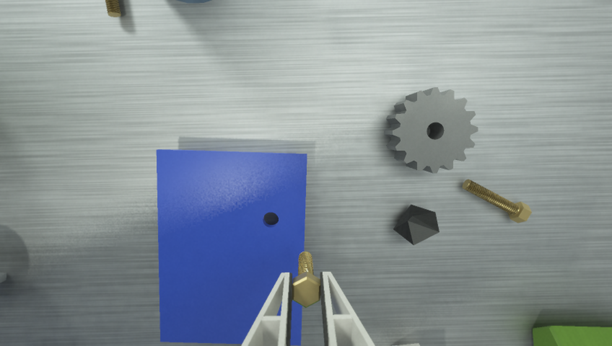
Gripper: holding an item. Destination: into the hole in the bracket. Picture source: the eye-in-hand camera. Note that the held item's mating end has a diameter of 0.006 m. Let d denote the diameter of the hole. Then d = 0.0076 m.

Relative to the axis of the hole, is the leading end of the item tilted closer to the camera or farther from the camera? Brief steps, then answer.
If it were straight, the item would be seen about 21° from end-on
It's seen about 18° from end-on
Its rear end leans 21 - 18 = 3° closer to the camera, so its leading end points farther from the camera
Answer: Farther
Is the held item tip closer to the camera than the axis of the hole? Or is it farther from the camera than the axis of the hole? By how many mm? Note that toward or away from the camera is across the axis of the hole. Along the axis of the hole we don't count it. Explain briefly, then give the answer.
Leading end at [305, 257], hole at [270, 219]
Gap along the axis ≈ 16.2 mm
Pushed straight in, it lands at [305, 245]
Its miss has a component of 20.2 px farther from the camera
Scale that way ≈ 2.02 px/mm
Offset = 20.2 / 2.02 = 10.0 mm
Answer: Farther, 10.0 mm
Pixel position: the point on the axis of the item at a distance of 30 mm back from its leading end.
[306, 285]
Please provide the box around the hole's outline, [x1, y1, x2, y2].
[262, 212, 278, 227]
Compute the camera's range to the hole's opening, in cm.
16.5 cm
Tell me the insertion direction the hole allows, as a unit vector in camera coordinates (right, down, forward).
[-0.01, -0.12, 0.99]
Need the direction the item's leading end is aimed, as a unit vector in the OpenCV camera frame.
[-0.01, -0.08, 1.00]
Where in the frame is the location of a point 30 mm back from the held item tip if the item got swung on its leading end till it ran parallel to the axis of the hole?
[305, 289]
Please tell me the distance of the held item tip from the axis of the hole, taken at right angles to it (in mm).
20.7 mm
